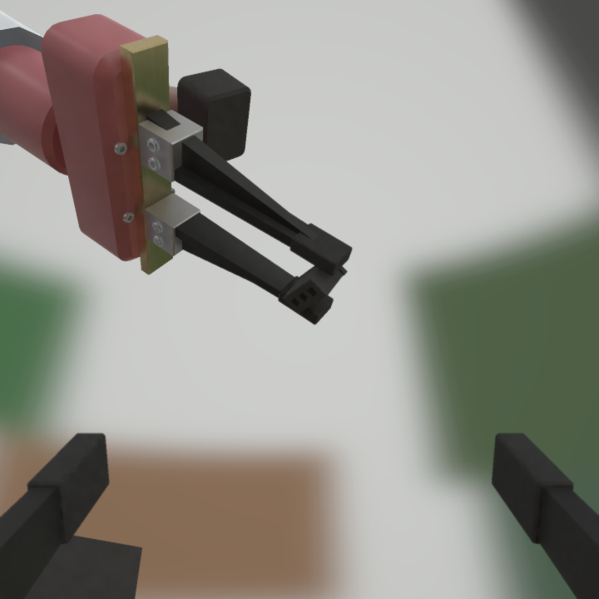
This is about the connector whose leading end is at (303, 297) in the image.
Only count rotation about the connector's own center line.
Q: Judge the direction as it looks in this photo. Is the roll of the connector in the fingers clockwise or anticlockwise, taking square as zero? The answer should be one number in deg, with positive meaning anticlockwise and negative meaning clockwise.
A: -25
